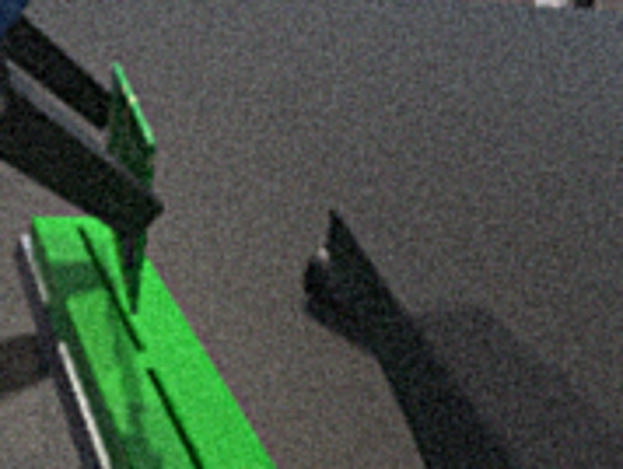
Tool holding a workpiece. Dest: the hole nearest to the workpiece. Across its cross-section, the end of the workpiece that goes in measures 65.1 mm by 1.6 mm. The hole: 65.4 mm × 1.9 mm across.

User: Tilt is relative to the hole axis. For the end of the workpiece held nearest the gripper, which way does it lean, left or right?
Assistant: left

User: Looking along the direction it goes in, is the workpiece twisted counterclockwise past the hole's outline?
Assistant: No.

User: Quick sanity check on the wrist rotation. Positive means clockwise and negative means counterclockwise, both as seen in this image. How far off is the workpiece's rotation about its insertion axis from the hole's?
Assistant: 8.5°
